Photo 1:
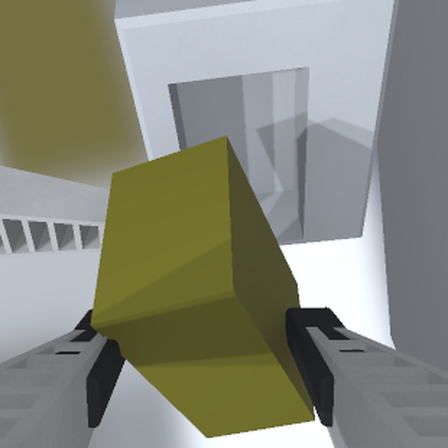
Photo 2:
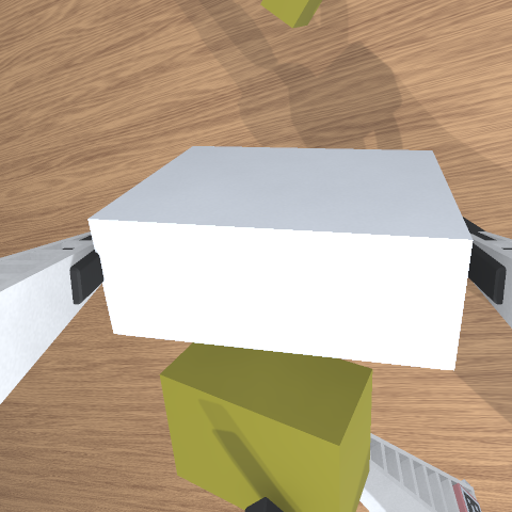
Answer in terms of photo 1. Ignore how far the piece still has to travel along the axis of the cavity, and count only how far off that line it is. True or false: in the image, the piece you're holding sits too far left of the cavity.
True
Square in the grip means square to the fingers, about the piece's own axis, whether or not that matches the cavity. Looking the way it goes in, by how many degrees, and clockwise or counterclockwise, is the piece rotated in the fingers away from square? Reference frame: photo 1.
It's rotated 21.8° counterclockwise away from square.
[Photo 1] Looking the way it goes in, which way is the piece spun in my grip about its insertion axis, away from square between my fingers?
Counterclockwise
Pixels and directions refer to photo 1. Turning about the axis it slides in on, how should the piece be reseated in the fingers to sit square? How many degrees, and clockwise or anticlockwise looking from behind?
21.8 degrees clockwise
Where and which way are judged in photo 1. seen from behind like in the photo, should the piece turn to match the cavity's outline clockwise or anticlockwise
clockwise
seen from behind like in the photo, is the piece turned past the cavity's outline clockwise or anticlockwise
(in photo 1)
anticlockwise
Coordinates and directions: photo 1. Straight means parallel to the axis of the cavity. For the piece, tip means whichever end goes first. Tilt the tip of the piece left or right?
Left
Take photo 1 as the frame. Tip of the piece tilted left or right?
Right
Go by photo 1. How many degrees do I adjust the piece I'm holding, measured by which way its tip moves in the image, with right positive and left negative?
-2.0°
